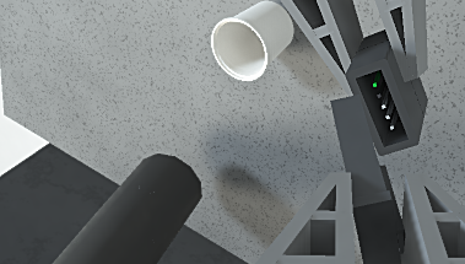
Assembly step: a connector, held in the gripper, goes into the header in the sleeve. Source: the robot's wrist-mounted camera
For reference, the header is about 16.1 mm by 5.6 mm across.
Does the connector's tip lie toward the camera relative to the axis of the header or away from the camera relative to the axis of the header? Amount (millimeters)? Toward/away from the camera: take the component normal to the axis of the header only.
Toward, 3.5 mm
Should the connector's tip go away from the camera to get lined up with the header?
Yes
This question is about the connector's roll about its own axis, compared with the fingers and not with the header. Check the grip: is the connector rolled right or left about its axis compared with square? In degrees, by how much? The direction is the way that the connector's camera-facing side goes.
Left, 10.6°
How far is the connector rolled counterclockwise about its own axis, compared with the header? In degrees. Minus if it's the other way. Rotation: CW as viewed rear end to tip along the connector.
-14.0
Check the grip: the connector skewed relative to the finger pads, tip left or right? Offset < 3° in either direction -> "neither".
Left
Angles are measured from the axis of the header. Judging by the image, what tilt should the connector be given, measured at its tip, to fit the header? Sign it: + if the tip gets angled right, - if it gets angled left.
19.5°
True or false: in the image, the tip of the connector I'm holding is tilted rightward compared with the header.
False
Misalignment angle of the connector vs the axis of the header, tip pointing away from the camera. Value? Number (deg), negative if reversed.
-2.1
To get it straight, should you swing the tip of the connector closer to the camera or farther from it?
farther
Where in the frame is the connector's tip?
[351, 134]
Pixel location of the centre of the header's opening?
[382, 109]
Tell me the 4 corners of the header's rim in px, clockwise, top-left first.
[355, 78], [381, 69], [408, 139], [383, 147]
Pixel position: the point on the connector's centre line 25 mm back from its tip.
[374, 226]
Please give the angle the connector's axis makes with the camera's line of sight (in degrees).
33.9°
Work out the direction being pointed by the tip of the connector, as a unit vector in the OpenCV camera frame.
[-0.10, -0.66, 0.74]
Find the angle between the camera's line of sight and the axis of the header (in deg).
24.0°
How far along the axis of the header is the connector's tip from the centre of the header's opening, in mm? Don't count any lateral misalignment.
22.4 mm
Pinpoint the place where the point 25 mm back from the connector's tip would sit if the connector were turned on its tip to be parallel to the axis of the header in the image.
[321, 206]
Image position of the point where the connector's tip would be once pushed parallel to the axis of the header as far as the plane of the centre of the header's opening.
[370, 87]
